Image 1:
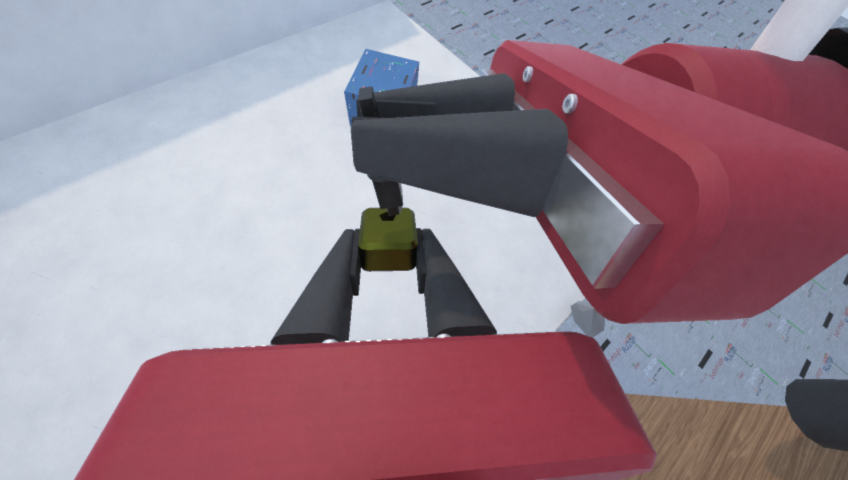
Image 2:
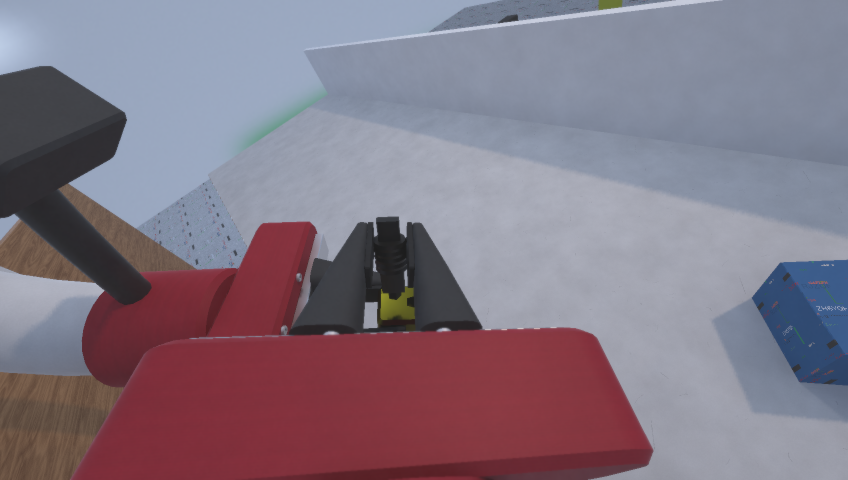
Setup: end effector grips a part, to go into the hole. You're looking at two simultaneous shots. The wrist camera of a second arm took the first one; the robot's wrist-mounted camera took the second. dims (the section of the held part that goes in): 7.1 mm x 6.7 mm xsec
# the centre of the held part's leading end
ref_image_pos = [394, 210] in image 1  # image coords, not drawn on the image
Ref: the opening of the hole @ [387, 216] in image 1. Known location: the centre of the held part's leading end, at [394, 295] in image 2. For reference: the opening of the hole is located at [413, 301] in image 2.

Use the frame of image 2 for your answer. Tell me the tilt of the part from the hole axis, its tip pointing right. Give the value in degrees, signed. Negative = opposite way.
4
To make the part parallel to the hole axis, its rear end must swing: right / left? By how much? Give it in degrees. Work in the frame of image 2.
4 degrees right
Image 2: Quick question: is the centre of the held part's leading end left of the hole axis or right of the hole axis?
Left
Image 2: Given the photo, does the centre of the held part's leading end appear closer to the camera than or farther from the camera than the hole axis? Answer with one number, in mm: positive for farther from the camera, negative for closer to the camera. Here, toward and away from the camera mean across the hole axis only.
-3.6
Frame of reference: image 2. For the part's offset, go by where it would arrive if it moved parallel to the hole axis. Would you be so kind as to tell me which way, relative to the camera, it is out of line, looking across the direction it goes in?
Toward the camera
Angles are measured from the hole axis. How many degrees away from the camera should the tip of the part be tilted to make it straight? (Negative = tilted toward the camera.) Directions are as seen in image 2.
11°
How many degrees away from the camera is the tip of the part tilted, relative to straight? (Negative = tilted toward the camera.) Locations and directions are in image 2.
-11°
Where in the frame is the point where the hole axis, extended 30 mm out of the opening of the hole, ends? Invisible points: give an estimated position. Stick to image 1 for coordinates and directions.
[386, 158]
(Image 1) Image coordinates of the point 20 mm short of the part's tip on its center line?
[384, 170]
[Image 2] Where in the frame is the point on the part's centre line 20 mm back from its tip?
[392, 267]
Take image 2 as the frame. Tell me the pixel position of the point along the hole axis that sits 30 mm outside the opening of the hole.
[415, 269]
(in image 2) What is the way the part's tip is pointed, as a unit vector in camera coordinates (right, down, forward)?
[0.01, 0.82, 0.57]
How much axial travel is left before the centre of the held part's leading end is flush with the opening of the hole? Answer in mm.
11.1 mm
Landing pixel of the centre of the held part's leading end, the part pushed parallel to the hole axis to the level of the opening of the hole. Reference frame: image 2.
[394, 306]
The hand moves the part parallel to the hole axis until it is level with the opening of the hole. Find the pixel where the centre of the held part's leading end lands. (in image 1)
[394, 230]
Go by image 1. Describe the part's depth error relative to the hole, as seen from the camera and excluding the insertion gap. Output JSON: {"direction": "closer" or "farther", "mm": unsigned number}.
{"direction": "closer", "mm": 10.6}
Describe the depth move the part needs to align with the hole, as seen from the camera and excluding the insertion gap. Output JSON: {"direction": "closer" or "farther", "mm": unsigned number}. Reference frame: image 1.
{"direction": "farther", "mm": 10.6}
